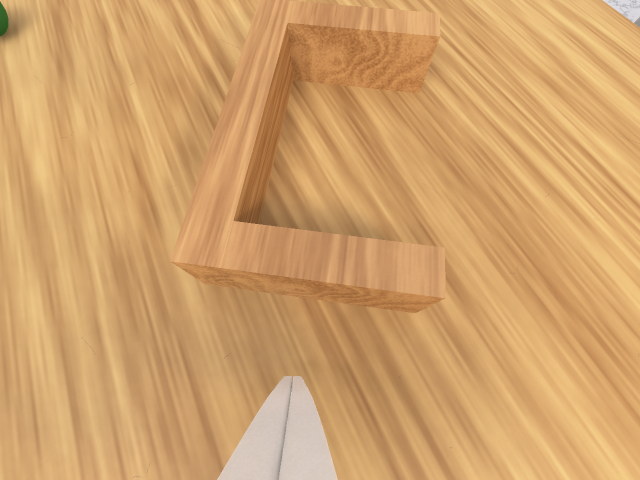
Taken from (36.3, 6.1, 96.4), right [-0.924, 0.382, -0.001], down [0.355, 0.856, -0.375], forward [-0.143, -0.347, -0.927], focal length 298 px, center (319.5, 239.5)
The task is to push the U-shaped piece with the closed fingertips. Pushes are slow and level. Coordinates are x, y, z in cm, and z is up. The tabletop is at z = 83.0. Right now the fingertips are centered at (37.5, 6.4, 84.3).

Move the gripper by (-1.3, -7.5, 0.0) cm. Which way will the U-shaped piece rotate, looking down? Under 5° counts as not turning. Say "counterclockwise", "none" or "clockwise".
clockwise
